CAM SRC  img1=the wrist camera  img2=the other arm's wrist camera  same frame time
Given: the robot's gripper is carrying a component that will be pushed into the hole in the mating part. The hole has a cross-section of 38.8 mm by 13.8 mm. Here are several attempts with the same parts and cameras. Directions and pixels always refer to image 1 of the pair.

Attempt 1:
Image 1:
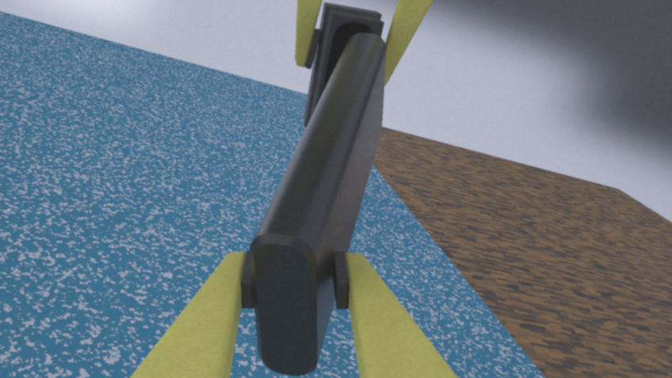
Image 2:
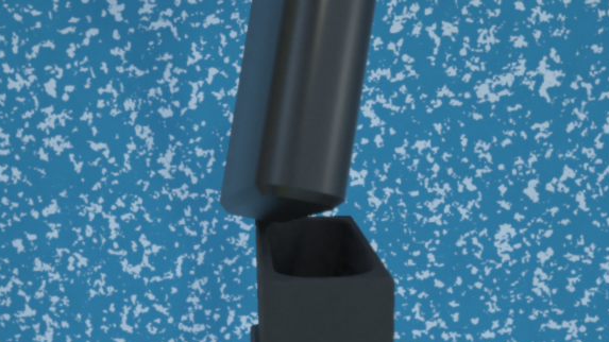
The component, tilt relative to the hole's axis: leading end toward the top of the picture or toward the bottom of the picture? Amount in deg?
15° up
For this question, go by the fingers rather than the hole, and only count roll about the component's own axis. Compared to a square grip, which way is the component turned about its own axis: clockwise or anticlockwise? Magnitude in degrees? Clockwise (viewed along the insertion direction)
2° anticlockwise
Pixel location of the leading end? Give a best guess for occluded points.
(365,87)
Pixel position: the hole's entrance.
(345,82)

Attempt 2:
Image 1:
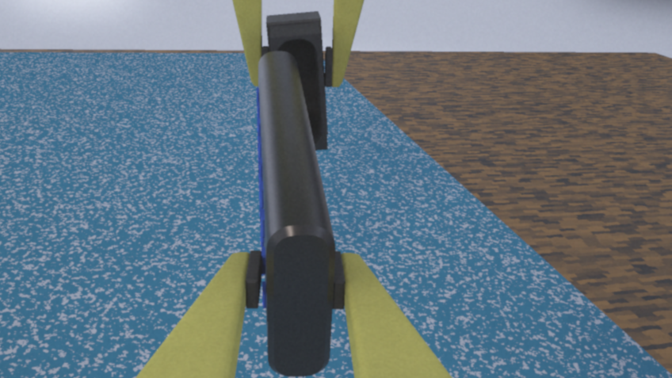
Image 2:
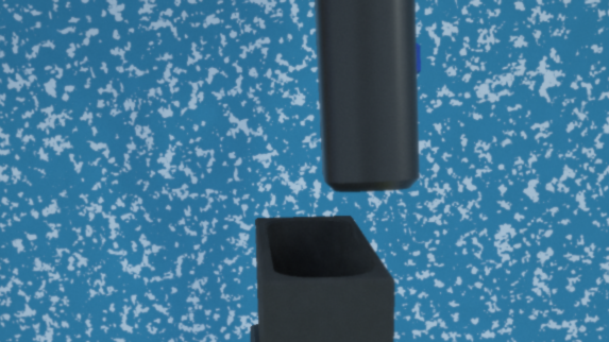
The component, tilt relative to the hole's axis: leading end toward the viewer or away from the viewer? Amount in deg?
6° toward
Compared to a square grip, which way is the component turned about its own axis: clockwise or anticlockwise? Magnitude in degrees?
0°
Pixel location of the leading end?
(277,104)
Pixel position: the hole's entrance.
(300,95)
